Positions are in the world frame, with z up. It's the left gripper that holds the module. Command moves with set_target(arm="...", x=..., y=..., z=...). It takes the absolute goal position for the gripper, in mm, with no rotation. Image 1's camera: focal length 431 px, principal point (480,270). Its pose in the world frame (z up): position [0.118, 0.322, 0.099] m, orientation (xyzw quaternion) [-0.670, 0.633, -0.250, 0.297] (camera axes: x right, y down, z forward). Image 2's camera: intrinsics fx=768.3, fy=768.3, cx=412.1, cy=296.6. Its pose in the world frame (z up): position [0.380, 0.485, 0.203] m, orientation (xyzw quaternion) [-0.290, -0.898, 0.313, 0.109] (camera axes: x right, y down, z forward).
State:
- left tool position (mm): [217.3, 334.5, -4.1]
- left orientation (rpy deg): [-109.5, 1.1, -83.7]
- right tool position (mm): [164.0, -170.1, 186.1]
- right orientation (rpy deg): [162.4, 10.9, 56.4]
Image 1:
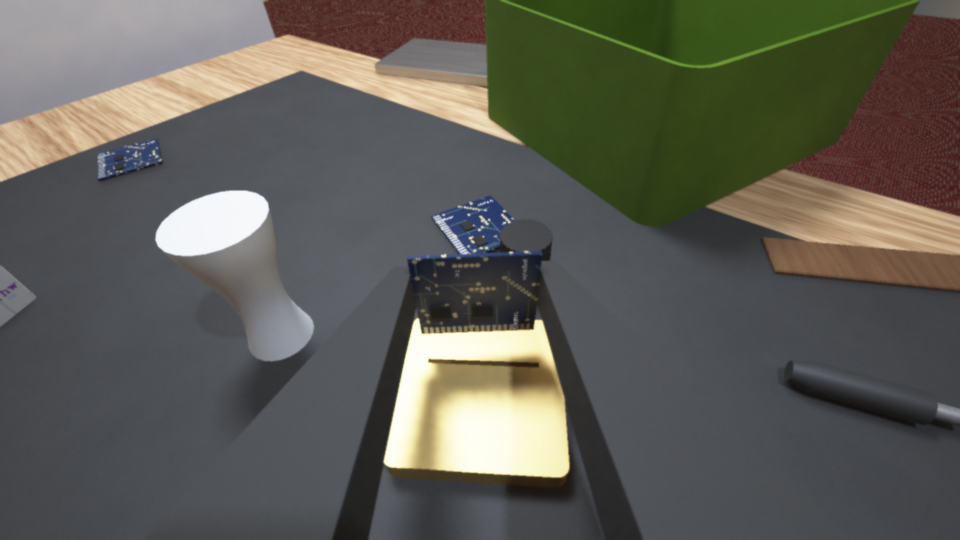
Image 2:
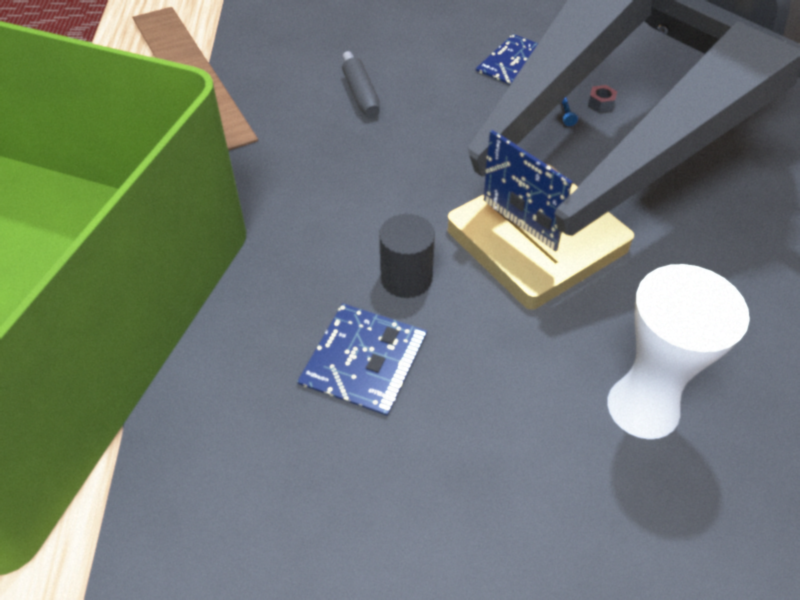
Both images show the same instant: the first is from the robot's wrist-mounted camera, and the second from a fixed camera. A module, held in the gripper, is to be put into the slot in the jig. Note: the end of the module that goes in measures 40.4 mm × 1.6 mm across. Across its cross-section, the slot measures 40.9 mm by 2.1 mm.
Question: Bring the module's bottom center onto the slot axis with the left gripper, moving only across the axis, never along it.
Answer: set_target(arm="left", x=211.0, y=332.6, z=-4.1)
